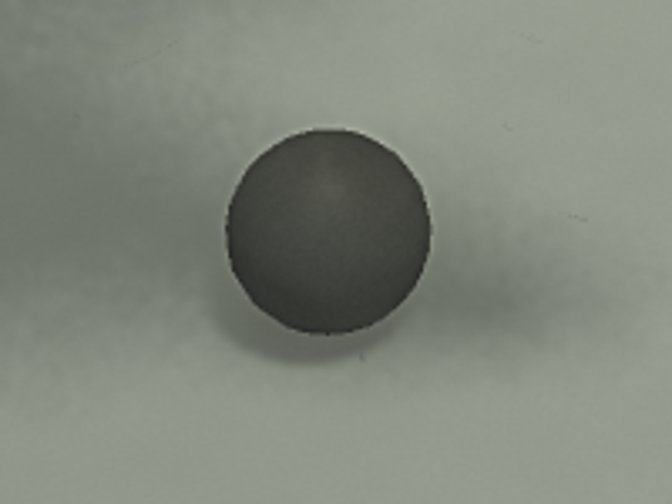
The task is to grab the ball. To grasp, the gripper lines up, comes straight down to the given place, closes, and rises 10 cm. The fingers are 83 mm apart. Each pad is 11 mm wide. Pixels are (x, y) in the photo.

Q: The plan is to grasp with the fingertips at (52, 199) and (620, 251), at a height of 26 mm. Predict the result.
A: It slips out as the fingers close.
